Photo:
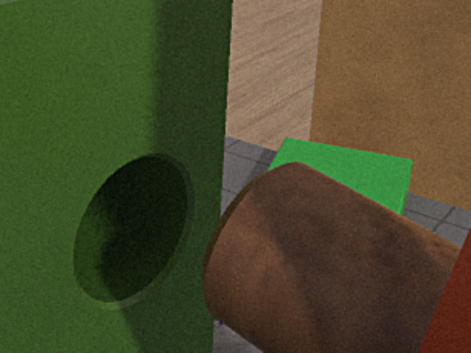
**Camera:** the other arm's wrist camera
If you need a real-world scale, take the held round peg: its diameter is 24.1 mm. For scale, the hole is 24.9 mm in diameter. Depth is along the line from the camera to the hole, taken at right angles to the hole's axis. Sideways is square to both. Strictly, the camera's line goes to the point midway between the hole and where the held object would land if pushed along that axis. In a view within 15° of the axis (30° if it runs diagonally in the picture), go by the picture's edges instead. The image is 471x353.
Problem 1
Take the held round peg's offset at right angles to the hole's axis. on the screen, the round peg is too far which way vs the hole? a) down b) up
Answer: b

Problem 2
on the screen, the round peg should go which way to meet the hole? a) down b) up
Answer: a

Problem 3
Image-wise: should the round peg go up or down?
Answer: Down

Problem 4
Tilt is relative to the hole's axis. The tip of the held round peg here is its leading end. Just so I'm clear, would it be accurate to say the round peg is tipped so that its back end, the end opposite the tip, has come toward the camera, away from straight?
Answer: No

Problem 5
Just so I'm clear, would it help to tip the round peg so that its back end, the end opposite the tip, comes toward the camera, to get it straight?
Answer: Yes

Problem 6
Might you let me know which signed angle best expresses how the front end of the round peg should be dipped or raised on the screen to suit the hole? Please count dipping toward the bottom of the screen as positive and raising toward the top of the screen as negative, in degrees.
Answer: +4.2°

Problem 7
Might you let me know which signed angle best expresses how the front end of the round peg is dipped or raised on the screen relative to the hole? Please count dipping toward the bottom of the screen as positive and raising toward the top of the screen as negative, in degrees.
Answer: -4.2°

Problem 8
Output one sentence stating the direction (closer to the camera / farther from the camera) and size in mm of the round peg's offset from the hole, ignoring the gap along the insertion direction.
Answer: The round peg is 6 mm closer to the camera.
